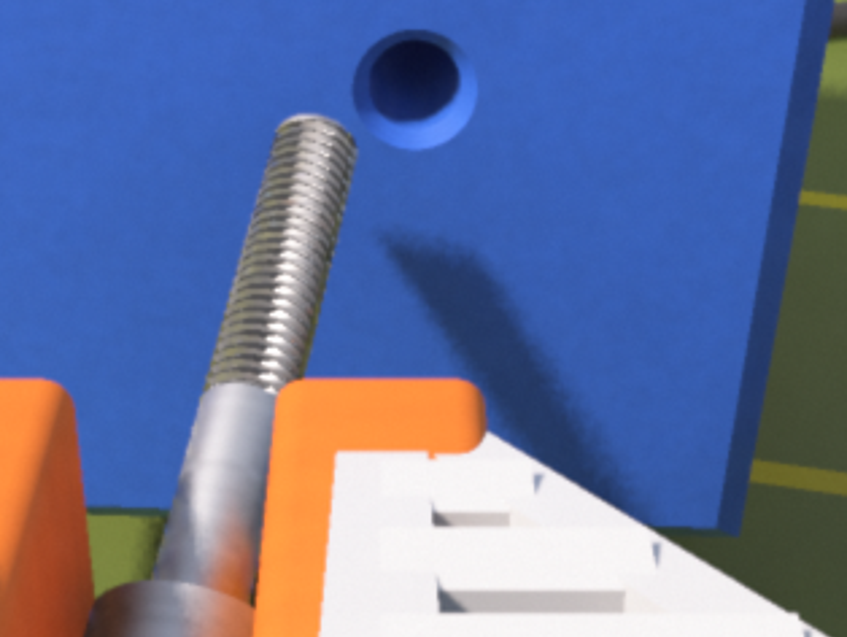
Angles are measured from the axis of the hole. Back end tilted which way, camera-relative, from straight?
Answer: Away from the camera.
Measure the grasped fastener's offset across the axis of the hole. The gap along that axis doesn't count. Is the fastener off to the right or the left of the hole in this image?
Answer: The left
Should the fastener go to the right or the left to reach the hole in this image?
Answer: The right
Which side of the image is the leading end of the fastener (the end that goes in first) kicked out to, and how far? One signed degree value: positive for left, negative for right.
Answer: -9°
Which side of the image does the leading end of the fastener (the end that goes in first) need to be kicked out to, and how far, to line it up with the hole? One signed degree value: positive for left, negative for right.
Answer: 9°
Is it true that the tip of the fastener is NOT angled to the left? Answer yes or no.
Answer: yes
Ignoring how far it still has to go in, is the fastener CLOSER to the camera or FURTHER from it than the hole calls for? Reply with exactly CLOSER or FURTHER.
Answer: FURTHER
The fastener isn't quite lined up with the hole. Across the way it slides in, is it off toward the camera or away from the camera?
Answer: away
